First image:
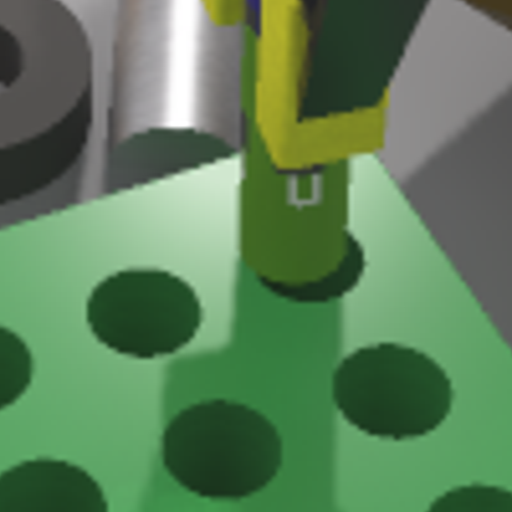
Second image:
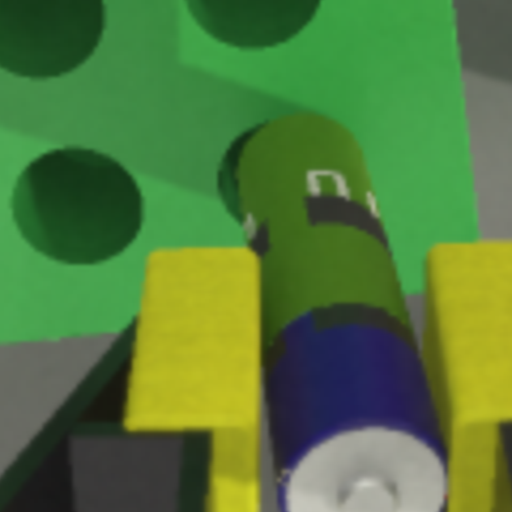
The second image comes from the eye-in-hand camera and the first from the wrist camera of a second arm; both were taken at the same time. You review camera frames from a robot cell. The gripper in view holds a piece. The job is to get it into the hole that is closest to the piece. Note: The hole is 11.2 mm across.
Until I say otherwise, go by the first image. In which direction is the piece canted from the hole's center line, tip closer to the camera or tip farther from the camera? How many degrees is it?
Closer, 4°
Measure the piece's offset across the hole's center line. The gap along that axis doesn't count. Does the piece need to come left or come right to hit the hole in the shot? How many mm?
Right, 2 mm
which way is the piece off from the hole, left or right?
left
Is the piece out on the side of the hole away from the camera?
Yes
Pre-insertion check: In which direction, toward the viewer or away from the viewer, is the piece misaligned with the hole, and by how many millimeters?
Away from the viewer, 1 mm
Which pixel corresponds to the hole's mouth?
(307, 258)
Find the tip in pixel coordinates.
(291, 248)
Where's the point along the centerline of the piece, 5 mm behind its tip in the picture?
(293, 211)
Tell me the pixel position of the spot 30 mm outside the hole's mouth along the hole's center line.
(328, 41)
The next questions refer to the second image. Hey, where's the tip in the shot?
(301, 169)
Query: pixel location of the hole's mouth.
(285, 180)
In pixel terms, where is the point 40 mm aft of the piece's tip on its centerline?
(359, 454)
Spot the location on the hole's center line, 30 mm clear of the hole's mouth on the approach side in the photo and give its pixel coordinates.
(288, 382)
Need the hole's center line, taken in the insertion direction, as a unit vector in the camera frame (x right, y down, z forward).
[0.05, -0.30, 0.95]
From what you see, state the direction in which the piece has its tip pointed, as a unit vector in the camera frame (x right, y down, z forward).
[-0.02, -0.29, 0.96]
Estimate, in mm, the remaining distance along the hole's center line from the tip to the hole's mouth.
1 mm
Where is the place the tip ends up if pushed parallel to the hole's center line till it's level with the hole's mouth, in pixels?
(300, 166)
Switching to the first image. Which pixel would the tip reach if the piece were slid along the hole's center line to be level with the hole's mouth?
(291, 251)
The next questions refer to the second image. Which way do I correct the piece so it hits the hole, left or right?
left
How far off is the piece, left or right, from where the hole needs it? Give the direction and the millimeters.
1 mm right
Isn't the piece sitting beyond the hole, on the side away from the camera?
No
